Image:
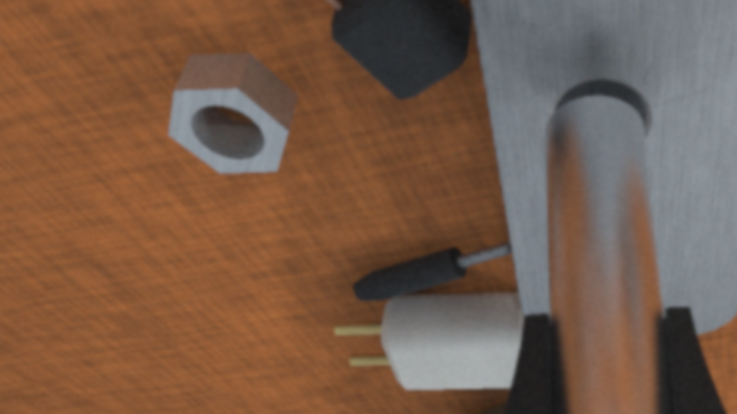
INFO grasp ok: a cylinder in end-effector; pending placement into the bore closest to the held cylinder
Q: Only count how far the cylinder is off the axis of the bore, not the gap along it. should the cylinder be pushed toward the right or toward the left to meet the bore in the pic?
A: toward the right

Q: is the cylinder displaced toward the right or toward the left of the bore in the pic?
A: toward the left

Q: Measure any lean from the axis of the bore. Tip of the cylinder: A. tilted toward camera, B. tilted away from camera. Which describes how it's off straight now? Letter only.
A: A

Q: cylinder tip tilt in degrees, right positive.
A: -2

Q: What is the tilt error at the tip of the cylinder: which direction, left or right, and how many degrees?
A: Left, 2°

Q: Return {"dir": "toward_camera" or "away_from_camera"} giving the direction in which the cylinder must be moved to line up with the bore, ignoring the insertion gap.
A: {"dir": "away_from_camera"}

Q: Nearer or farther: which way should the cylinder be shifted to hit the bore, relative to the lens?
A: Farther
